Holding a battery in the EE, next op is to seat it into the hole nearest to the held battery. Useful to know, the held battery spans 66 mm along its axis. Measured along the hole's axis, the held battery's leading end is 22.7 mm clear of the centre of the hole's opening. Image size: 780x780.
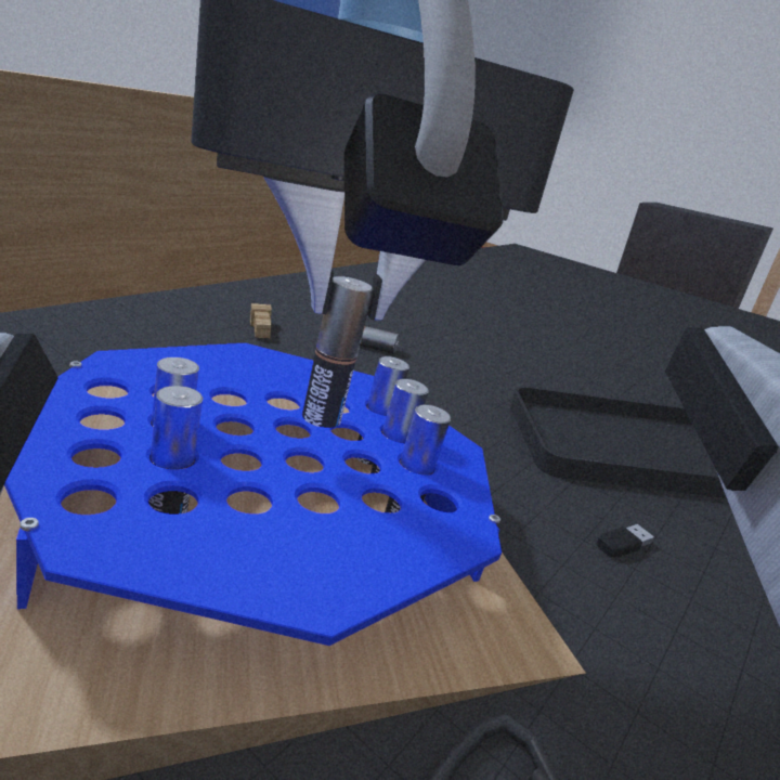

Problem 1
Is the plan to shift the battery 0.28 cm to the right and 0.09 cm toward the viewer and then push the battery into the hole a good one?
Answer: Not yet. That move goes the wrong way. Move the battery 0.28 cm to the left and 0.09 cm toward the viewer. Then guide it straight in.
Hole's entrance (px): (305, 459)
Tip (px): (321, 418)
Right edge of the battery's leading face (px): (340, 422)
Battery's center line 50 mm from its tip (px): (344, 316)
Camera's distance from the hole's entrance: 28.3 cm
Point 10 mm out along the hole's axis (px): (309, 441)
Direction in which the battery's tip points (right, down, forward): [-0.25, 0.89, 0.39]
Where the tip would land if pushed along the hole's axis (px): (311, 459)
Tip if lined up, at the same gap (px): (315, 417)
